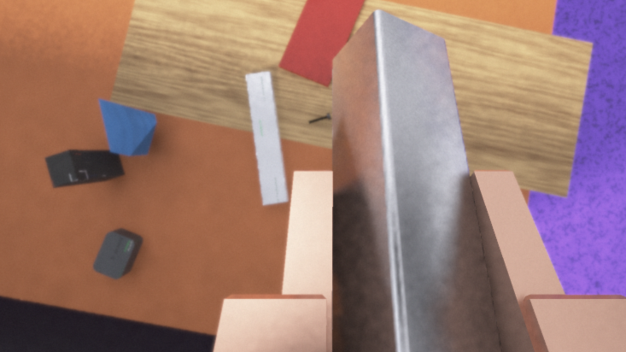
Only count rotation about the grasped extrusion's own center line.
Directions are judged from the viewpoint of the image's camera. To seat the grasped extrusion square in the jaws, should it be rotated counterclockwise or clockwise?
counterclockwise
